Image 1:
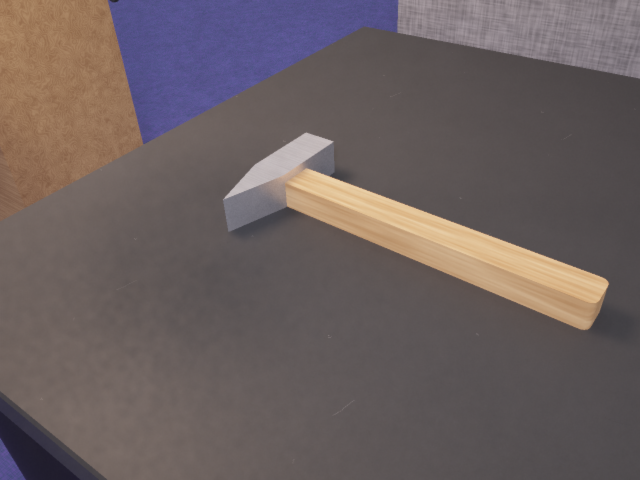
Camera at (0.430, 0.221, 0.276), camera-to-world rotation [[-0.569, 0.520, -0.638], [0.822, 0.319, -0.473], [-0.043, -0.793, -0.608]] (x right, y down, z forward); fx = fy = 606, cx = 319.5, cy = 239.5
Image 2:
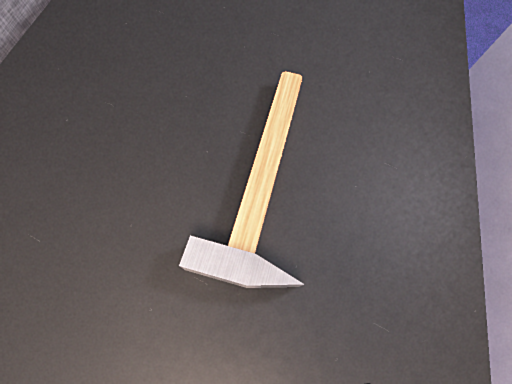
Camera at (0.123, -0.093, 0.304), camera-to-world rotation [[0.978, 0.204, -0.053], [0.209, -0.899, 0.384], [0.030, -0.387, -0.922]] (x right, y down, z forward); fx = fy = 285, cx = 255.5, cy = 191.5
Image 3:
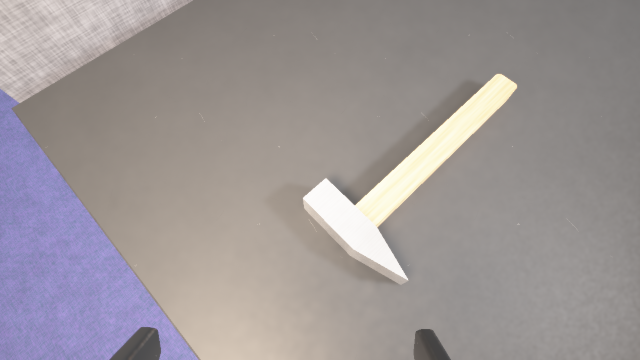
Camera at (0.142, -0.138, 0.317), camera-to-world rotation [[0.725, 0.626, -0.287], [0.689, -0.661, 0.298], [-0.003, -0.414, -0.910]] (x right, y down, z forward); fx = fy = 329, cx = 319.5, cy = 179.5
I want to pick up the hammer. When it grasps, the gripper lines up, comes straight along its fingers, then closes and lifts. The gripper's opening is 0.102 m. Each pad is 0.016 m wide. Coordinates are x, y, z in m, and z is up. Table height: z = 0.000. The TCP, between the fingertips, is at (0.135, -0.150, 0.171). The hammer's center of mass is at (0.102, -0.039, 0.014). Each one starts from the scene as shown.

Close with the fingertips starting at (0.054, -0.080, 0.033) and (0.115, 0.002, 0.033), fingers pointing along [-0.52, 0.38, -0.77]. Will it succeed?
No

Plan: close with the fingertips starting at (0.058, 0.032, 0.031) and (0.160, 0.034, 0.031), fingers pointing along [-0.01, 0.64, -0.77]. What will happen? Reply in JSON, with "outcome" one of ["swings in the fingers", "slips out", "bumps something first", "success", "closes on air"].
{"outcome": "closes on air"}

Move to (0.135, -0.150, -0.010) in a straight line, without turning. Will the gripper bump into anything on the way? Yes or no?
Yes

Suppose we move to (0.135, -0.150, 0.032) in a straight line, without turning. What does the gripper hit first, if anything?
Nothing
